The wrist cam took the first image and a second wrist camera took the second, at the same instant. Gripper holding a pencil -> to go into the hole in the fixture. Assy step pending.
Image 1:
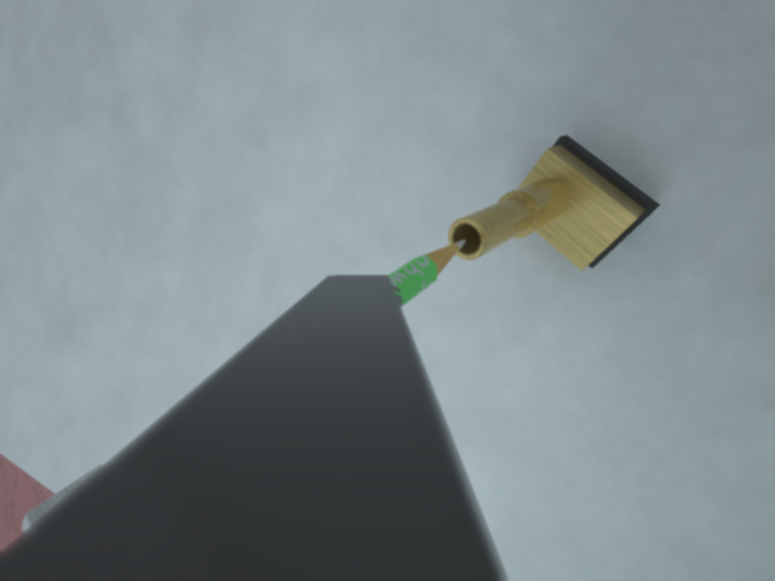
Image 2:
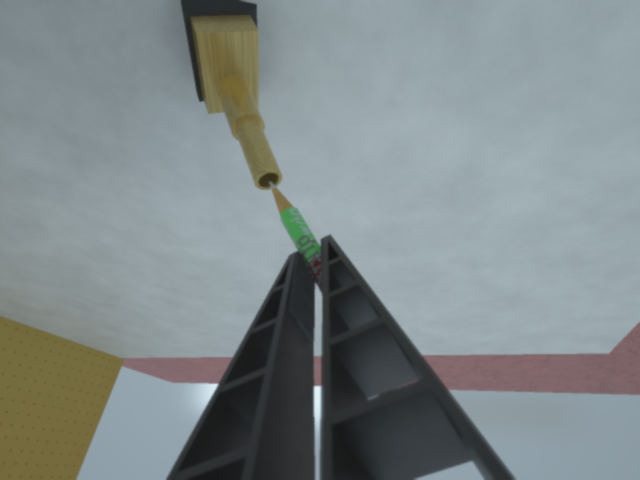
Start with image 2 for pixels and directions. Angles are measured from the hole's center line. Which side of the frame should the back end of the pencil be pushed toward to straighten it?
Left
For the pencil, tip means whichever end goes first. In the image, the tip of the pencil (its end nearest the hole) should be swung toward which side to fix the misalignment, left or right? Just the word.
right
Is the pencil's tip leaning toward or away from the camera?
It's leaning away from the camera.
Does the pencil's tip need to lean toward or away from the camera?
It needs to lean toward the camera.
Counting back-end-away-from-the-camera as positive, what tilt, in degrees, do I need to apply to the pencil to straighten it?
2.1 degrees
